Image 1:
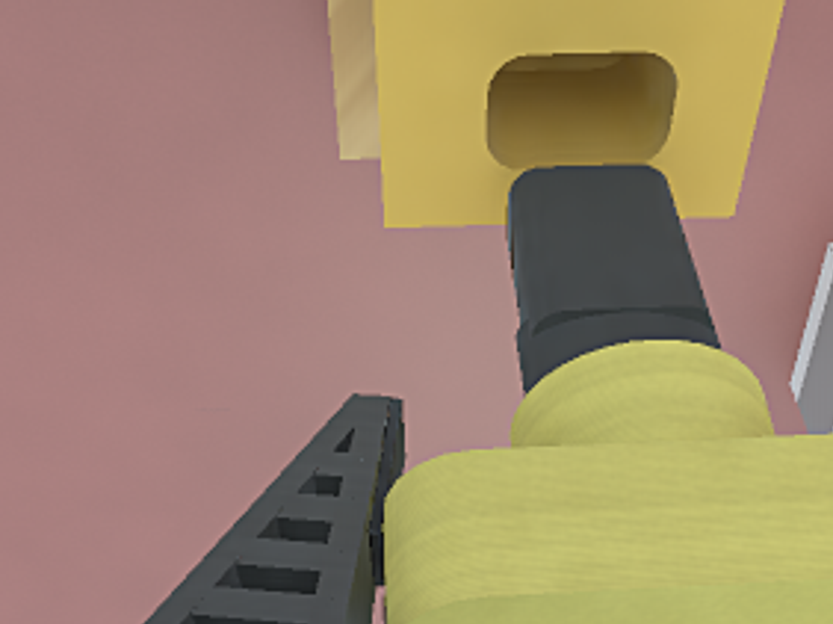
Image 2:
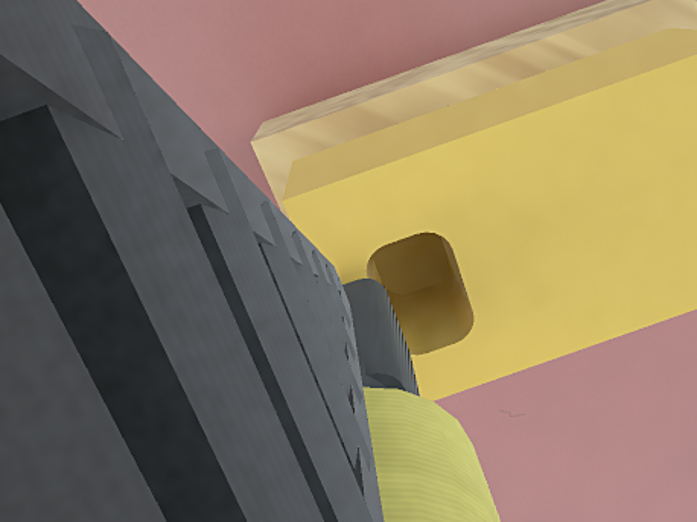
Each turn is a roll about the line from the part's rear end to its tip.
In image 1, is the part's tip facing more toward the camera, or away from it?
away
